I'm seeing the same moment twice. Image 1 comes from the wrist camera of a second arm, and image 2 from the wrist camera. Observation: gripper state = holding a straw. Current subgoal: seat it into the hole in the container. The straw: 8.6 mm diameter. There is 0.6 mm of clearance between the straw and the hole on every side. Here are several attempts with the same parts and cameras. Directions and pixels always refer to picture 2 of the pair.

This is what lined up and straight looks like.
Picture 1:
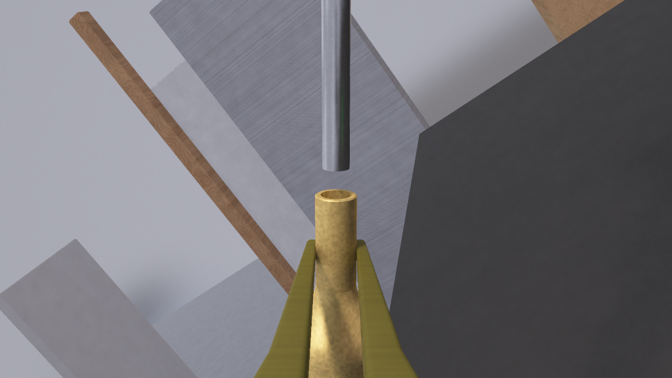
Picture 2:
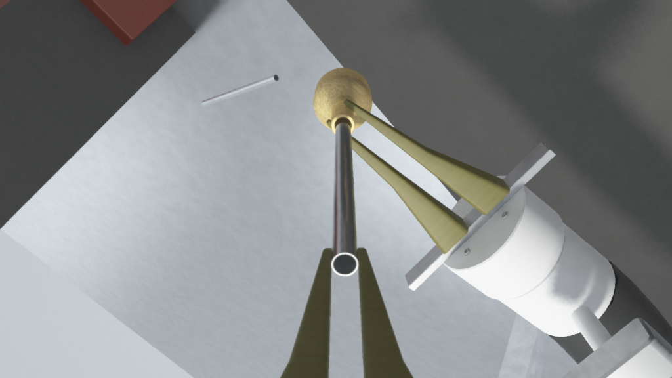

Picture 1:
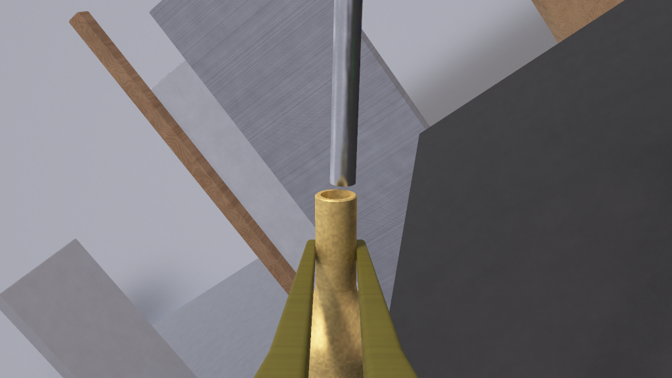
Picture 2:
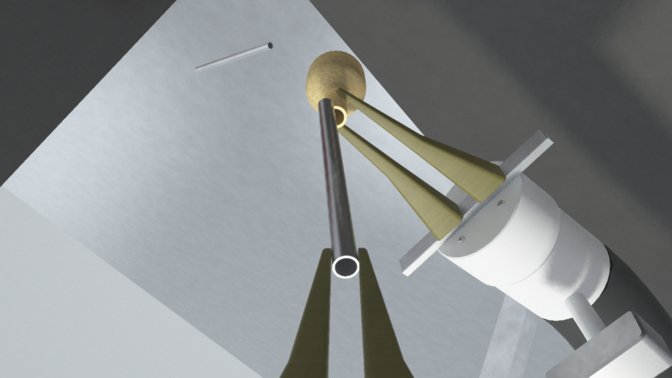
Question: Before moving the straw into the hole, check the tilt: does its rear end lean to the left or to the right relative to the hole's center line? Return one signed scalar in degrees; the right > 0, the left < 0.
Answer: +4
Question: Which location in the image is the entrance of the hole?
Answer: (335, 117)
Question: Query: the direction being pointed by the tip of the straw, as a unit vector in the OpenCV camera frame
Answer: [-0.06, -0.48, 0.88]

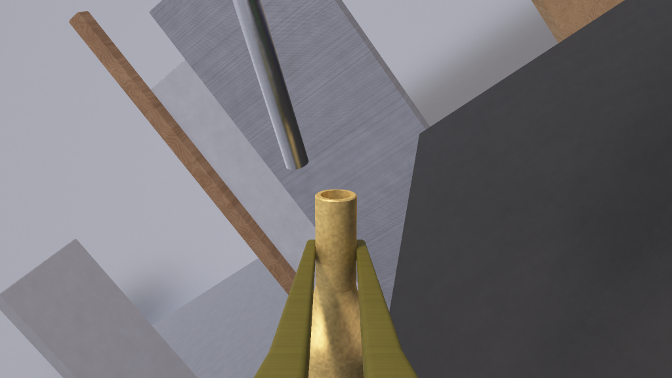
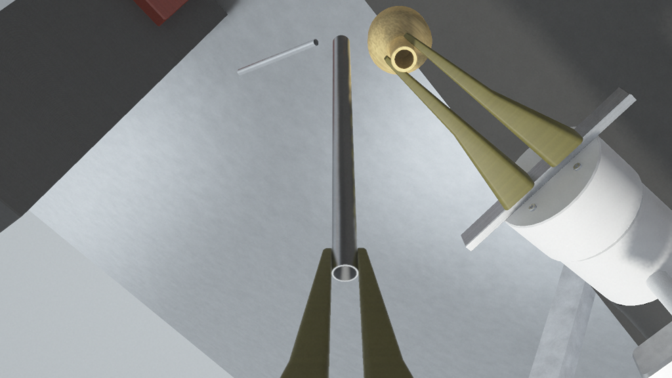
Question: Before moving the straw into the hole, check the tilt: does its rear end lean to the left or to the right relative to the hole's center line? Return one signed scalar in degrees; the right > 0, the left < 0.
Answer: +3
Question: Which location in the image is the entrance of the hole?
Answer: (404, 59)
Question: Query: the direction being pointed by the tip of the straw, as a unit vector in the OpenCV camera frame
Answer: [0.00, -0.69, 0.73]

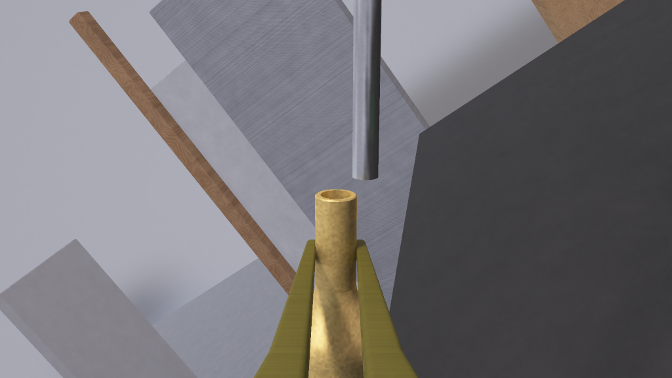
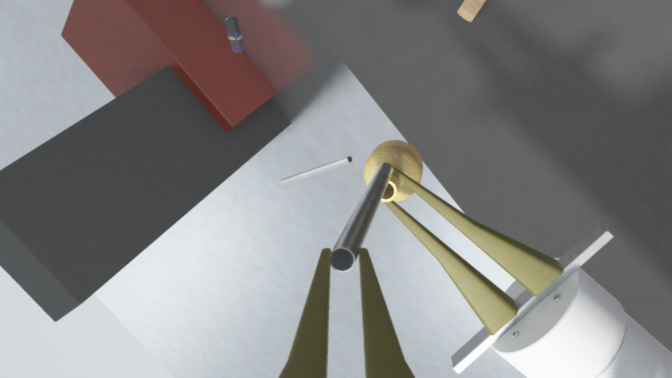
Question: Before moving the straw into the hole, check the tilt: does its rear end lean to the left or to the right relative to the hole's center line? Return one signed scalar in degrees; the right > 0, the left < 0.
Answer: 0
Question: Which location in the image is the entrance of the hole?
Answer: (385, 190)
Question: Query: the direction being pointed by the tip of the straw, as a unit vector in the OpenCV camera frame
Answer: [0.17, -0.23, 0.96]

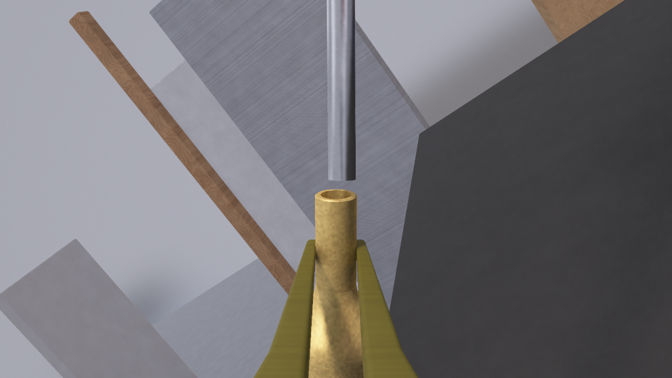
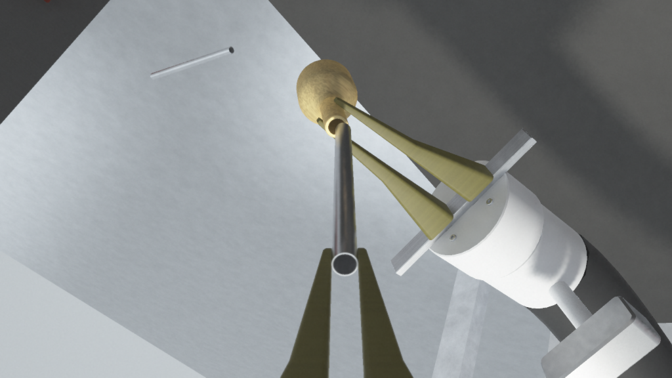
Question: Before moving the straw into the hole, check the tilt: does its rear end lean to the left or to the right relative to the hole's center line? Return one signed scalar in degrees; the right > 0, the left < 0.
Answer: -5
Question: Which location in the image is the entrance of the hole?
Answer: (336, 126)
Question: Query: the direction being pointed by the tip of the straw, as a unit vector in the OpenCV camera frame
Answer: [0.01, -0.38, 0.92]
